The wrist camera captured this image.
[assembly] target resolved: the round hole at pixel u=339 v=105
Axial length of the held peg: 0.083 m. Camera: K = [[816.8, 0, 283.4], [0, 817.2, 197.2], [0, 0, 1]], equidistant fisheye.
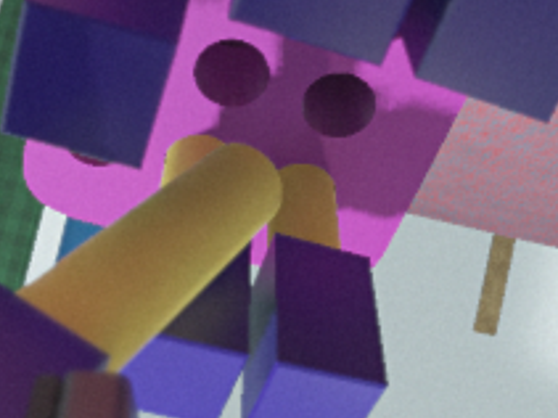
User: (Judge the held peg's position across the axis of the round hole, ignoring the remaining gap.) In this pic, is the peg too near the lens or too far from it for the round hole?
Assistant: Too near

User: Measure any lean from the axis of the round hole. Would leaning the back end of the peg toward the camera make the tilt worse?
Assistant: Yes

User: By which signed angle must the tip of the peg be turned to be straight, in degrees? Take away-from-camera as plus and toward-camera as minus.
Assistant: -14°

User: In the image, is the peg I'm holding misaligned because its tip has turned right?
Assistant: Yes

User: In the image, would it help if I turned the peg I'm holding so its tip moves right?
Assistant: No

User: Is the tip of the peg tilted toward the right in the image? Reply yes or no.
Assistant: yes

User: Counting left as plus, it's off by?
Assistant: 17 mm

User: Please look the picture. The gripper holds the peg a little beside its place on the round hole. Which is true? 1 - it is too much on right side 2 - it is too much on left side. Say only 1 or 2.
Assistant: 2
